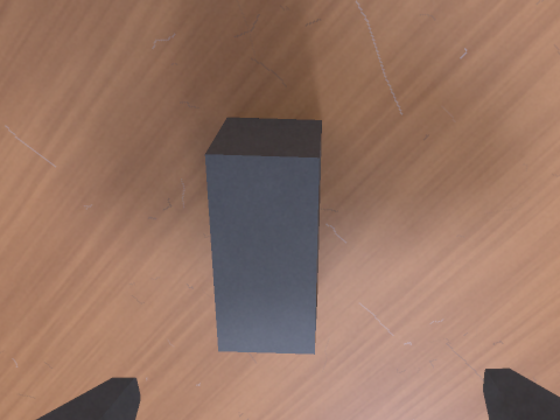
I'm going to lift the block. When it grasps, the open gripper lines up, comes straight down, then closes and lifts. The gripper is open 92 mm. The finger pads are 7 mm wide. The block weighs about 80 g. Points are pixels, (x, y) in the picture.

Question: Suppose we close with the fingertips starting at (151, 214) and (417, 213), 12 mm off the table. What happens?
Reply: It's held firmly, and lifts cleanly.
